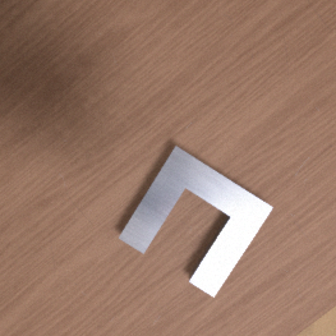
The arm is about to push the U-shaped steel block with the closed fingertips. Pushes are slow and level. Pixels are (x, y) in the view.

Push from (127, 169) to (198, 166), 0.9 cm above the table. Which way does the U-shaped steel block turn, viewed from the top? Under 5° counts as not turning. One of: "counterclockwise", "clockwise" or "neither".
clockwise
